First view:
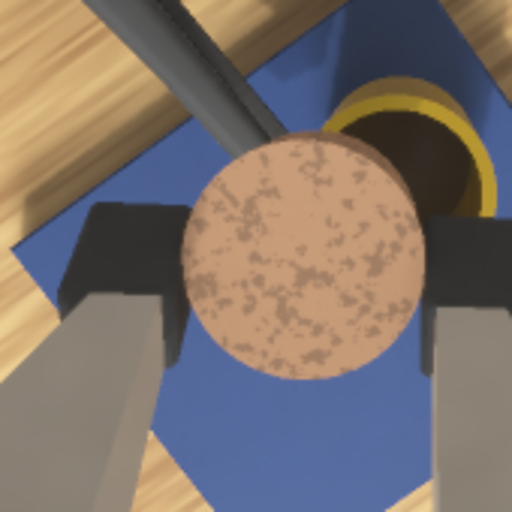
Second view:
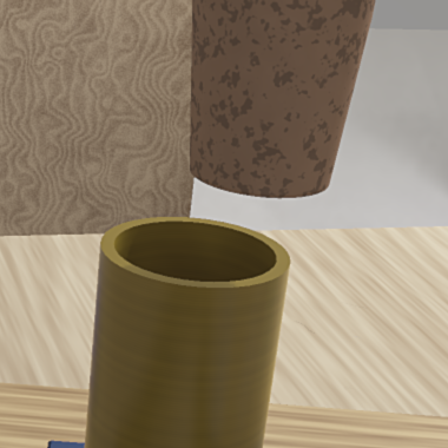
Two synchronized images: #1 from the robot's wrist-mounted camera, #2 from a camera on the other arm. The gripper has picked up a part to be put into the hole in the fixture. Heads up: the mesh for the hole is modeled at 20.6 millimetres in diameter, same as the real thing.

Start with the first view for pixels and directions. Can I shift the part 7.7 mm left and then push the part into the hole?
No. That move goes the wrong way. Move the part 7.7 mm right. Then guide it straight in.
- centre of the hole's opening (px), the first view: [396, 195]
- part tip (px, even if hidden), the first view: [327, 206]
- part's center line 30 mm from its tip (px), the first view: [310, 246]
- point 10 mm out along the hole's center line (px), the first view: [396, 205]
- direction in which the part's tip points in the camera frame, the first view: [-0.03, -0.18, 0.98]
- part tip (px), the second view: [259, 174]
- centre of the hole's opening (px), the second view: [195, 249]
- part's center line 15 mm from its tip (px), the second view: [276, 47]
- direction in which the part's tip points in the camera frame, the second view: [-0.07, 0.90, 0.44]
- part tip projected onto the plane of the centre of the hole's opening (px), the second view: [246, 267]
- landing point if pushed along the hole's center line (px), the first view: [332, 194]
